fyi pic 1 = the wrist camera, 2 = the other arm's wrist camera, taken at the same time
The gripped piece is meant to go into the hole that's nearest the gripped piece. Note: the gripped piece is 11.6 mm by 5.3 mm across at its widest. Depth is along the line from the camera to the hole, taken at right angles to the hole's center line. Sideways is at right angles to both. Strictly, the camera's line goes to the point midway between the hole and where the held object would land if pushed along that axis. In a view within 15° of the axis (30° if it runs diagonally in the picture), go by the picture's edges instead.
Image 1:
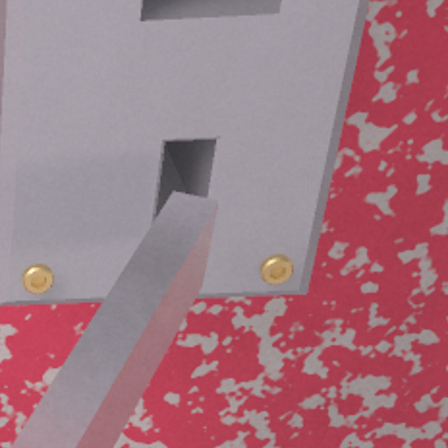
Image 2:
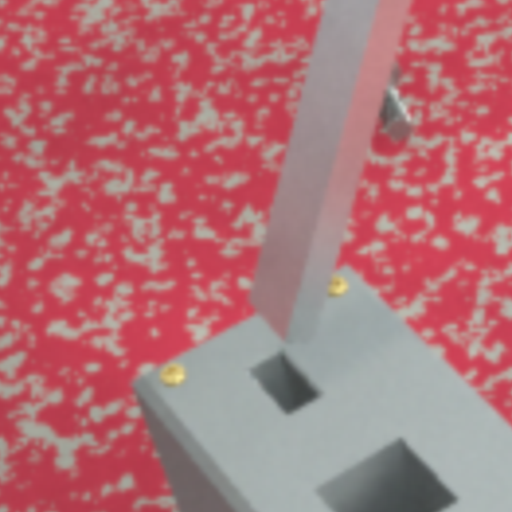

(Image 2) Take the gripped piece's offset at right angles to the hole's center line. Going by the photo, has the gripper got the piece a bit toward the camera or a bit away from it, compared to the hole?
A bit away from the camera, 0.7 mm.

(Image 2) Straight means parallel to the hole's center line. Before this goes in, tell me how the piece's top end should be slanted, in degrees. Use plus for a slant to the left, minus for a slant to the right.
+25°

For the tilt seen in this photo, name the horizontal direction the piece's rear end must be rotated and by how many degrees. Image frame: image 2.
Left, 25°

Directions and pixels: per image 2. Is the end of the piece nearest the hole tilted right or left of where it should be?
left

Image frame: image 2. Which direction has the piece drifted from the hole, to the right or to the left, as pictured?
It has drifted to the right.

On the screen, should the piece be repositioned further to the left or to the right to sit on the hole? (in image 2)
It should be repositioned further to the left.

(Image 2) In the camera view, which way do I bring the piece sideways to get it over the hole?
To the left

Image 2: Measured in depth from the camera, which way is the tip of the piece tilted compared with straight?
Toward the camera

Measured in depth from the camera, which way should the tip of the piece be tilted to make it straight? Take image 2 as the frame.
Away from the camera

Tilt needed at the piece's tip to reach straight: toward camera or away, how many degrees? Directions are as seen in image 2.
Away, 11°
